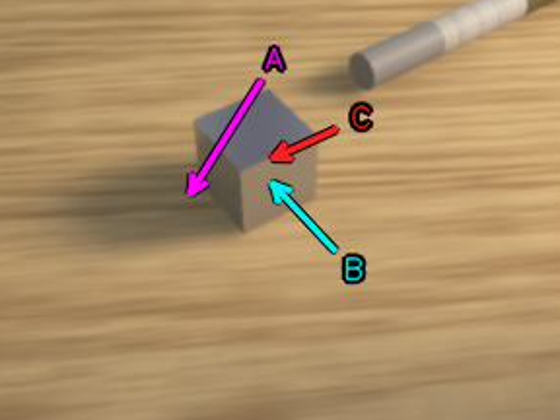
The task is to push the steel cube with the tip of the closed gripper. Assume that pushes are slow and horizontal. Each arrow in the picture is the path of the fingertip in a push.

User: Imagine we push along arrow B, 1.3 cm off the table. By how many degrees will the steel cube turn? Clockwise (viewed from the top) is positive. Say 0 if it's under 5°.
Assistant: 0
